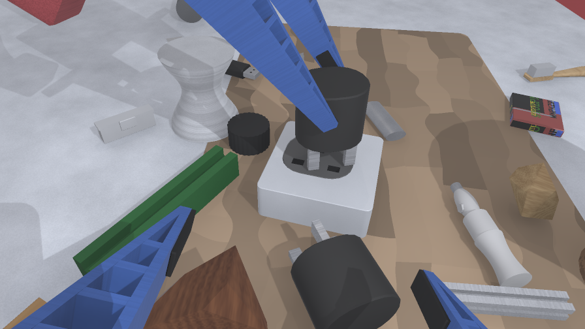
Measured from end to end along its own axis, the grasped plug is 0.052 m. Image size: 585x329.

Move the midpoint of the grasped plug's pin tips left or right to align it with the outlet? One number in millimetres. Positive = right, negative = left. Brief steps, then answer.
Bottom at [326, 155], outlet at [319, 155]
Gap along the axis ≈ 1.0 mm
Pushed straight in, it lands at [326, 157]
Its miss has a component of 7.6 px right
Scale that way ≈ 1.62 px/mm
Offset = 7.6 / 1.62 = 4.7 mm
Final answer: -4.7
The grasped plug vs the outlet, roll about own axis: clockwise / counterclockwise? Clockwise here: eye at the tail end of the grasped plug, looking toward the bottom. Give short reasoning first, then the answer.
Across its bottom, its midline runs from [304, 158] to [348, 153]
Matched to the outlet, that would run from [304, 151] to [349, 159]
So it's rolled about 26° counterclockwise
Final answer: counterclockwise
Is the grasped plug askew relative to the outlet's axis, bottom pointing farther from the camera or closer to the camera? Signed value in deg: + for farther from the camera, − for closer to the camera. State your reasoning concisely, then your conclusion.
Bottom at [326, 155]
50 mm back along its center line: [332, 84]
If it were straight, that would be at [335, 84]
The difference has a component of 0.2 px closer to the camera
At about 0.96 px/mm, that's 0.2 / 0.96 = 0.2 mm
Its tail end leans asin(0.2 / 50) = 0° that way
Final answer: 0
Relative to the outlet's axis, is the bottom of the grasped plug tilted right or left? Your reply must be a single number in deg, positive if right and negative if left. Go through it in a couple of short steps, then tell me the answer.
Bottom at [326, 155]
50 mm back along its center line: [332, 84]
If it were straight, that would be at [335, 84]
The difference has a component of 2.3 px left
At about 1.89 px/mm, that's 2.3 / 1.89 = 1.2 mm
Its tail end leans asin(1.2 / 50) = 1° that way, so its bottom points right
Final answer: 1
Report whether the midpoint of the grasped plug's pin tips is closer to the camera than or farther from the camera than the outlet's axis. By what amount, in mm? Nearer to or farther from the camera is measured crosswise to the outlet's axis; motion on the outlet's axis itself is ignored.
closer, 0.6 mm
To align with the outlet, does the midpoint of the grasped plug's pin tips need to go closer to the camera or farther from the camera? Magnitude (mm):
farther, 0.6 mm
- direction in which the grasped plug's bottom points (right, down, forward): [-0.01, 0.75, 0.66]
